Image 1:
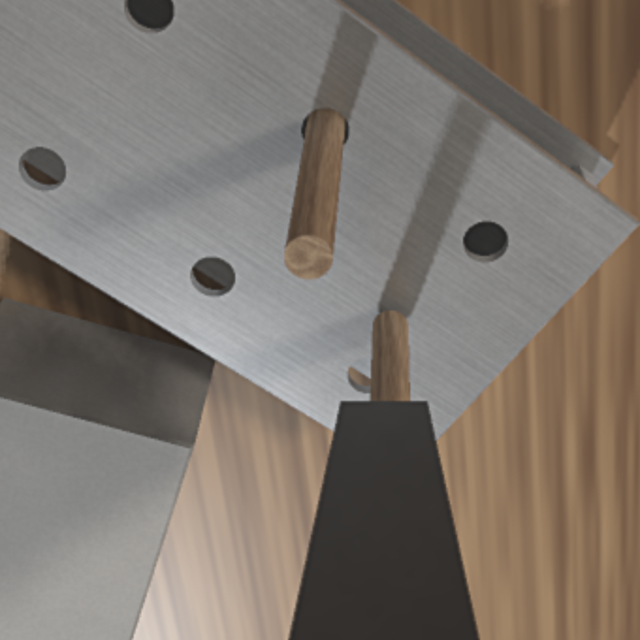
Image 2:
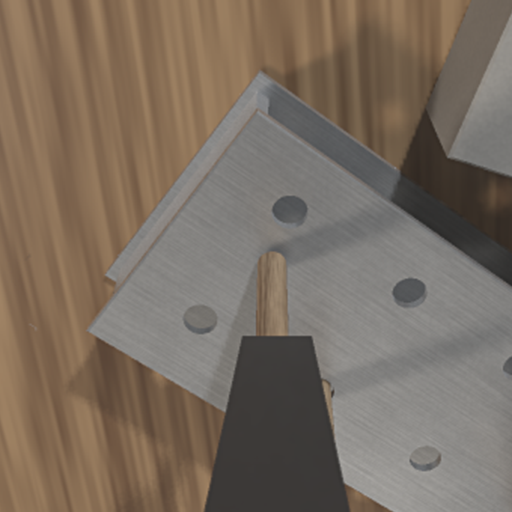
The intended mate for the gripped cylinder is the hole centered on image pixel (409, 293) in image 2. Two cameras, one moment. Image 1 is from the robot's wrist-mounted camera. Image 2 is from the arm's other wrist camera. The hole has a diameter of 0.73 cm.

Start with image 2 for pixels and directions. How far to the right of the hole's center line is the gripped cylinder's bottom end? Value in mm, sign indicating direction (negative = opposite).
-27.1

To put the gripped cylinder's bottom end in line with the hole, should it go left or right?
right

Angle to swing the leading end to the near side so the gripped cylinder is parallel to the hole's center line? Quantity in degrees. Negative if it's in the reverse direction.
-2

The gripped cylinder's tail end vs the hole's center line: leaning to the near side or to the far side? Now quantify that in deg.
far side, 2°

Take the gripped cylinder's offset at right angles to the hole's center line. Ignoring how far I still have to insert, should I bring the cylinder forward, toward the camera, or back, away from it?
I should bring it back.

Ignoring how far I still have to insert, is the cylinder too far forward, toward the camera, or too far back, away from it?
It's too far forward.
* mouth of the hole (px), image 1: (212, 276)
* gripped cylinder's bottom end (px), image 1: (390, 326)
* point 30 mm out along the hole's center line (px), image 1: (184, 378)
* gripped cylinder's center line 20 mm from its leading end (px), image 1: (390, 390)
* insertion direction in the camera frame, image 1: [0.00, -0.45, 0.89]
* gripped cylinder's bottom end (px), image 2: (271, 264)
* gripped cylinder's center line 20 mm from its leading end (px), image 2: (272, 319)
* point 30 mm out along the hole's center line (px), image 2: (431, 378)
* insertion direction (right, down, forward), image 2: [0.00, -0.44, 0.90]
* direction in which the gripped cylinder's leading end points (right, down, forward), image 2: [-0.01, -0.47, 0.88]
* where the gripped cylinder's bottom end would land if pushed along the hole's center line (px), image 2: (271, 259)
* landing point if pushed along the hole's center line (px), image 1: (390, 320)
